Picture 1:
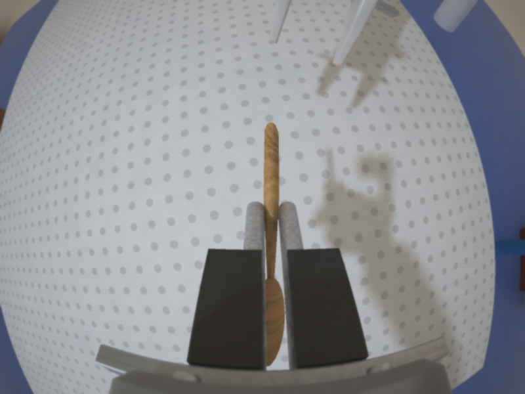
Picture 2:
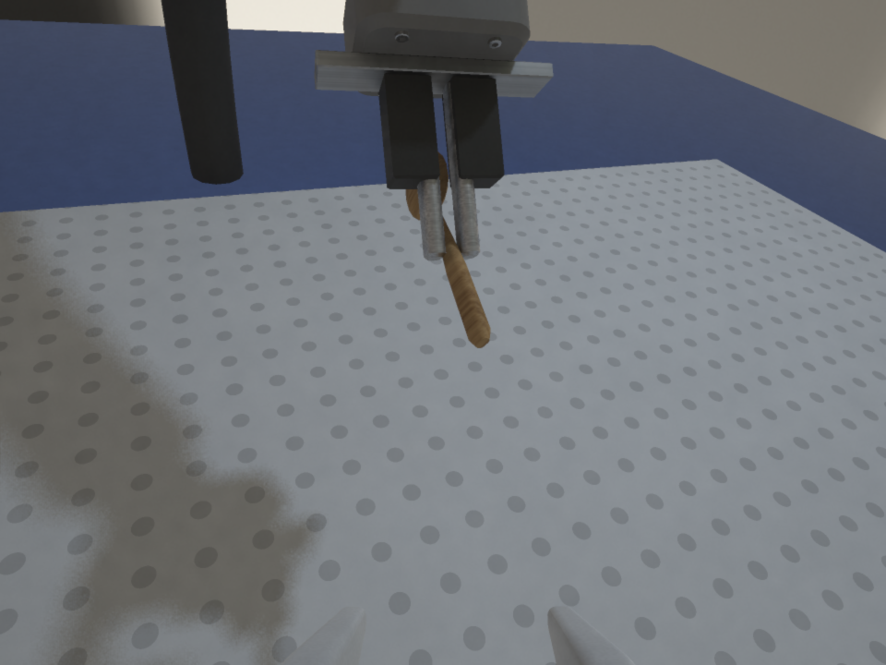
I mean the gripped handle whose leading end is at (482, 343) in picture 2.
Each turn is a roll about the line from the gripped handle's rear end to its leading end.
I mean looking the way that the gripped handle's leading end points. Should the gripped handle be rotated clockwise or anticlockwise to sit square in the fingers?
clockwise
